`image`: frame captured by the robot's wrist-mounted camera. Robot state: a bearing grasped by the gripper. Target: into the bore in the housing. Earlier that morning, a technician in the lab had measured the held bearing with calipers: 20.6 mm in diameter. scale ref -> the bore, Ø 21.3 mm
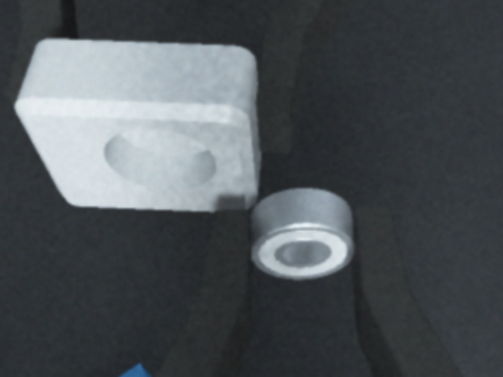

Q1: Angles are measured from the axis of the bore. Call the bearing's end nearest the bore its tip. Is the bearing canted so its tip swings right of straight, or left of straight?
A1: Left
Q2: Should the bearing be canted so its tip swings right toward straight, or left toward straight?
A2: Right
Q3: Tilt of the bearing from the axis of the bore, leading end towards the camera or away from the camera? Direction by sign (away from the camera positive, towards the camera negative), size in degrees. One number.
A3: 5.6
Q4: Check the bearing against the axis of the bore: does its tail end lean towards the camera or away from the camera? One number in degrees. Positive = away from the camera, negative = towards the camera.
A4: -5.6
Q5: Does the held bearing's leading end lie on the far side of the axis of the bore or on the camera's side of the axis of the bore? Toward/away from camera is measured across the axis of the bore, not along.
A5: far side
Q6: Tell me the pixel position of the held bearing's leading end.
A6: (300, 218)
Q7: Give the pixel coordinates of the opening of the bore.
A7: (160, 161)
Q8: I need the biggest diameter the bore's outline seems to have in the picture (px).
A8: 114 px
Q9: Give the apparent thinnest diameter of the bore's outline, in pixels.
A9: 59 px
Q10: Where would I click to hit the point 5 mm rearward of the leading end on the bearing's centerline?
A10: (302, 239)
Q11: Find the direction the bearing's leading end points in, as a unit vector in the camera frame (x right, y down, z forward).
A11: [-0.05, -0.77, 0.64]
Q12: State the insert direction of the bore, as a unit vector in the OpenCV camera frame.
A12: [0.05, -0.82, 0.57]
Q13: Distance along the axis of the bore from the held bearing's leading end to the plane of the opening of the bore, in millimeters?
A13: 3 mm
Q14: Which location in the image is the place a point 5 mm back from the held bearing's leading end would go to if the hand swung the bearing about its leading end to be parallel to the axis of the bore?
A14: (299, 240)
